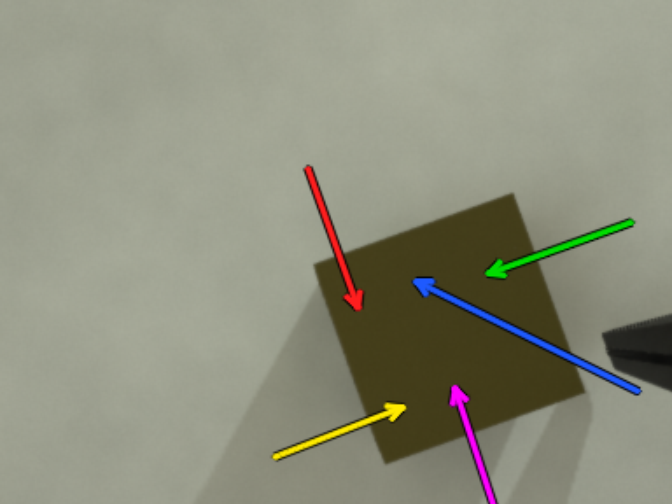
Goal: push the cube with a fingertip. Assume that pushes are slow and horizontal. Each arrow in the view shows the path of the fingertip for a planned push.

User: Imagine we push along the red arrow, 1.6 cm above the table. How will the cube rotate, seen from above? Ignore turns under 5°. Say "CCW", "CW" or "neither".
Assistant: CCW
